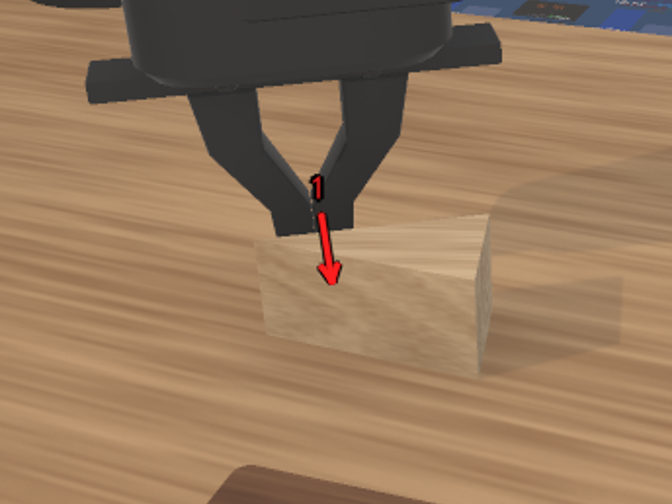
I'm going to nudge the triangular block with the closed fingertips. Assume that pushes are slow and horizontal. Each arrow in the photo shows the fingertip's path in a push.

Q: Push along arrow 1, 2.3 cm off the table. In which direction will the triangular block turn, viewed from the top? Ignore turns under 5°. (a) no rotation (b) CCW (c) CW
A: b
